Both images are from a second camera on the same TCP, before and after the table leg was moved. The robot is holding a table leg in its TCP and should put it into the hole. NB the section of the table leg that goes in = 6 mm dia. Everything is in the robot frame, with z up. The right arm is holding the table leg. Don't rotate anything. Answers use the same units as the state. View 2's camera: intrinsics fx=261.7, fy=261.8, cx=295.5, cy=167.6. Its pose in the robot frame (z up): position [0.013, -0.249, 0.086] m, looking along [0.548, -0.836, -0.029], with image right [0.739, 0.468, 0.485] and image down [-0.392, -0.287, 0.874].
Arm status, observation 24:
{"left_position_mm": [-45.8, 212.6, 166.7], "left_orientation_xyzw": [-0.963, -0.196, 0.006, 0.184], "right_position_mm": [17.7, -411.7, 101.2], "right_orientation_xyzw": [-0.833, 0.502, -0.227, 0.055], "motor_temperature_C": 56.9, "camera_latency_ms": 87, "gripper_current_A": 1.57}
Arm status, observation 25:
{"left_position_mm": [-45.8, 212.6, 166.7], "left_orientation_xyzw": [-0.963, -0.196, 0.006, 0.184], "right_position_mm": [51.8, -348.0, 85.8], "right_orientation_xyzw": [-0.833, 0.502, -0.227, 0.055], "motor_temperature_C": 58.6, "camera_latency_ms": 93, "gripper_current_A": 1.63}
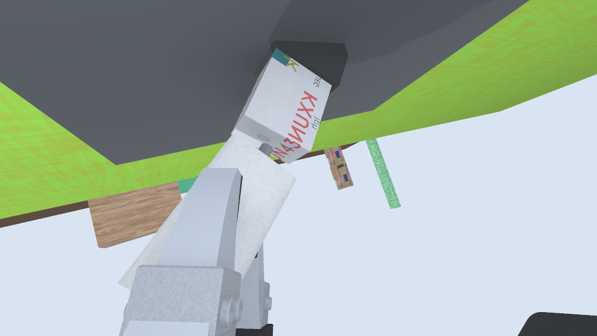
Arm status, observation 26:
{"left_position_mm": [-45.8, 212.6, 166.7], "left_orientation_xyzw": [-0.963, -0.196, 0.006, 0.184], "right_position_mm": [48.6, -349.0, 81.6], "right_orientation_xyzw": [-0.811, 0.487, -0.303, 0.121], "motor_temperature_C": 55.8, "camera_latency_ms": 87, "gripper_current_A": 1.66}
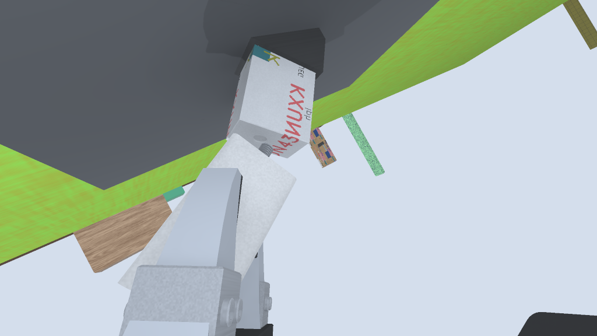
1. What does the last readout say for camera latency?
87 ms
